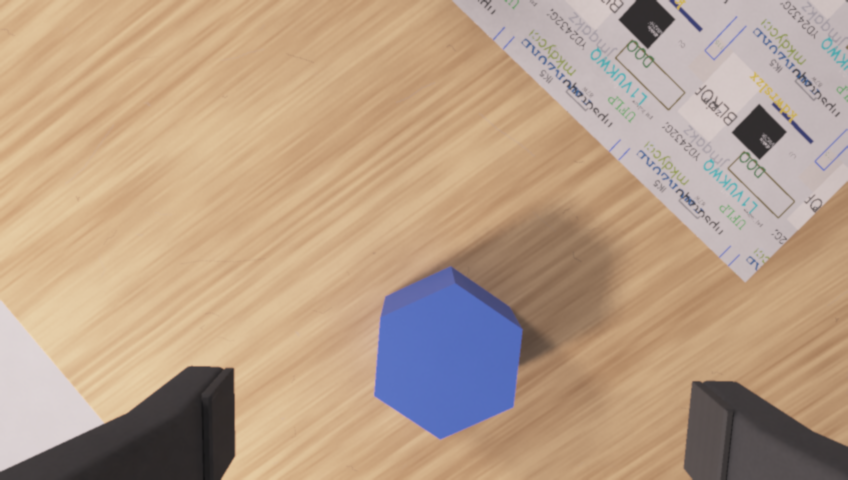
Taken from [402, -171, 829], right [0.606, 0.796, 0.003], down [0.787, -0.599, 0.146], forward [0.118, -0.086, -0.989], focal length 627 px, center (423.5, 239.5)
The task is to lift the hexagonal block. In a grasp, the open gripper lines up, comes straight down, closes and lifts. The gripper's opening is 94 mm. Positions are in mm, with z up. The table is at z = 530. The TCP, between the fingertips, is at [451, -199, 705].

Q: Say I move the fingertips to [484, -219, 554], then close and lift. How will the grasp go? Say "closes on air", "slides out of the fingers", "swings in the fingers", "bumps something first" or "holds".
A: holds

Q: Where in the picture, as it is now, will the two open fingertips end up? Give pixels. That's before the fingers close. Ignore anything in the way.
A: [345, 354] and [551, 360]

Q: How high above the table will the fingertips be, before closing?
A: 24 mm

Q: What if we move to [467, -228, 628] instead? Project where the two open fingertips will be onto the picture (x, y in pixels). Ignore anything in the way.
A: [267, 402] and [546, 410]
